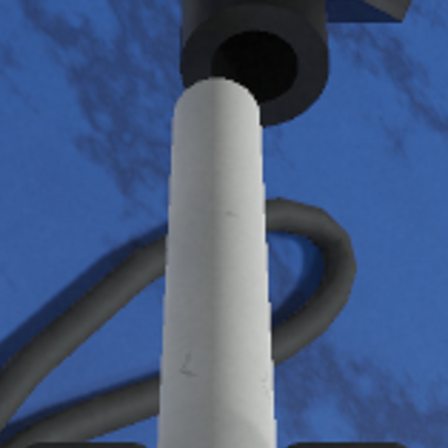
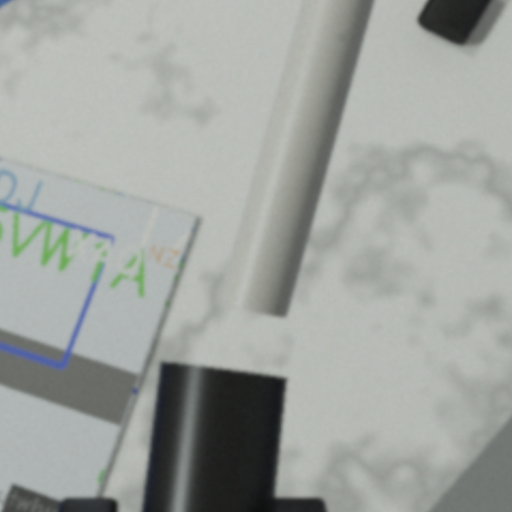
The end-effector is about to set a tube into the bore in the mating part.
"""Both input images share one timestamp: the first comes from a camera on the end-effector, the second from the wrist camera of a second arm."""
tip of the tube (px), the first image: [216, 119]
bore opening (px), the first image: [254, 67]
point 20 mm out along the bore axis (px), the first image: [259, 212]
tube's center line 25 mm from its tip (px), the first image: [216, 239]
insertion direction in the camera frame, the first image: [0.00, -0.50, 0.87]
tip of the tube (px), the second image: [253, 306]
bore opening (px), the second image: [223, 369]
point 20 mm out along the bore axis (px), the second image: [246, 169]
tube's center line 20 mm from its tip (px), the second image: [306, 116]
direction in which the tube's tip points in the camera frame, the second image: [-0.27, 0.96, -0.04]
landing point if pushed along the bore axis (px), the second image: [245, 372]
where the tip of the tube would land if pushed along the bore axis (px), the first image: [216, 74]

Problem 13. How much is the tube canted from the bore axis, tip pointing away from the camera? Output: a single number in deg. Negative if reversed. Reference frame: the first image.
+15

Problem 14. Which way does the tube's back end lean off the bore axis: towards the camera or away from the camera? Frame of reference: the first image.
towards

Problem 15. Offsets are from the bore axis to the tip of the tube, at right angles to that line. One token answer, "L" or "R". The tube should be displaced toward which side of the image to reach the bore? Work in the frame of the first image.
R

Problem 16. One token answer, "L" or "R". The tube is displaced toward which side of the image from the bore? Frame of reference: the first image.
L

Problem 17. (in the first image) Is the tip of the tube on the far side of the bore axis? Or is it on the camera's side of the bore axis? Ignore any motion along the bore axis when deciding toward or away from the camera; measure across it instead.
far side

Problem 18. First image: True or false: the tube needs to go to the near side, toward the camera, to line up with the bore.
True

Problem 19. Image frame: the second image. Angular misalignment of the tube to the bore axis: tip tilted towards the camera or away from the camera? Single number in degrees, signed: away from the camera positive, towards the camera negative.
+12

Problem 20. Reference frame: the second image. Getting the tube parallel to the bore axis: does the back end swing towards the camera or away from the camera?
away

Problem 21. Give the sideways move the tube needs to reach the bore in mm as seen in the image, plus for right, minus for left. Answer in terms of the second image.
-2.2 mm
